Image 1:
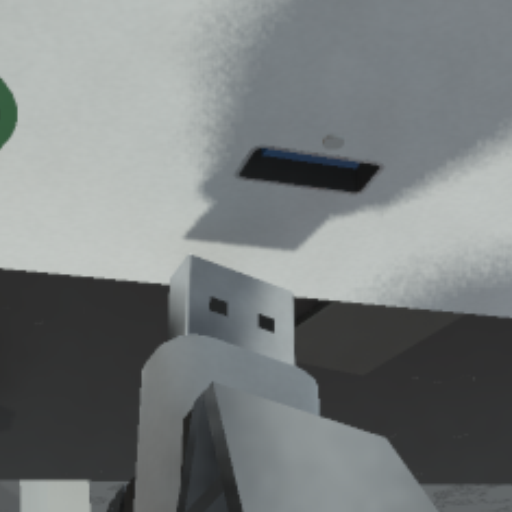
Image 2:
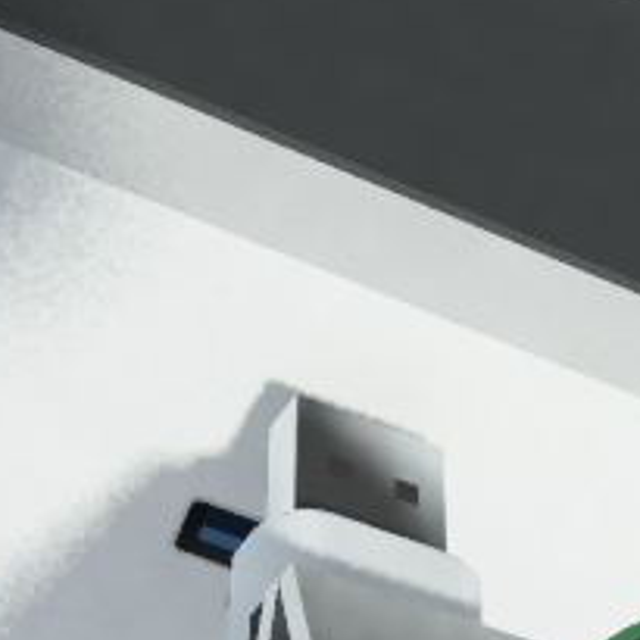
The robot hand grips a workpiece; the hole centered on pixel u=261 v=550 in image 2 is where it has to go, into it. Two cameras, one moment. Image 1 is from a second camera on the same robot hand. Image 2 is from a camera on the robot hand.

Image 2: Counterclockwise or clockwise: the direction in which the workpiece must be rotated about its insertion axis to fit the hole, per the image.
counterclockwise

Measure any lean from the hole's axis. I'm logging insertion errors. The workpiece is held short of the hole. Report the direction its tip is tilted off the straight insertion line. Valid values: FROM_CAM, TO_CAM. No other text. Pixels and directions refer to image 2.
TO_CAM

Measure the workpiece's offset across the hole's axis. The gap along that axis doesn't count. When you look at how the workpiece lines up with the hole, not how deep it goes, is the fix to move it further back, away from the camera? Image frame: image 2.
Yes

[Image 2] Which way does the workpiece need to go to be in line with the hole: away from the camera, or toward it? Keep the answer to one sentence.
It needs to go away from the camera.

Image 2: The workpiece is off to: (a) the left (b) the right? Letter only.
b

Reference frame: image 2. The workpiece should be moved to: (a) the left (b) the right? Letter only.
a

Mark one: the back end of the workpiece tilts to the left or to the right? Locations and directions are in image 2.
right
